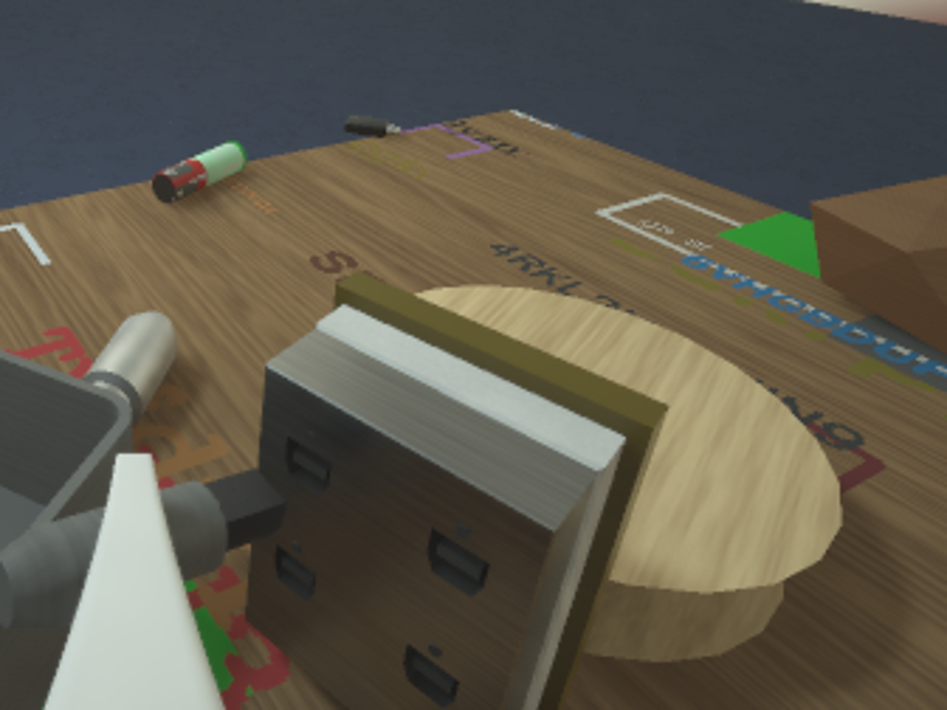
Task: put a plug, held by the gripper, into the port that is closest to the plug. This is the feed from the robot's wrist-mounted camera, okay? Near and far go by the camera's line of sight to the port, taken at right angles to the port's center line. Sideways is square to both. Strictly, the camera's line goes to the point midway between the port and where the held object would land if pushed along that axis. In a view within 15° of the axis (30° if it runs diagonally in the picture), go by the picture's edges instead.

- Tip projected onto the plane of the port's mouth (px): (307, 468)
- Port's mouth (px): (306, 467)
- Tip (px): (267, 503)
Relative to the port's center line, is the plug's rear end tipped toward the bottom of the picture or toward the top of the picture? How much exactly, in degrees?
16.6 degrees up
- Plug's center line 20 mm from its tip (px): (159, 539)
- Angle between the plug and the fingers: 60.7 degrees
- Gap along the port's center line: 10.5 mm
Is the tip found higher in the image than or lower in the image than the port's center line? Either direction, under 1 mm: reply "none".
none
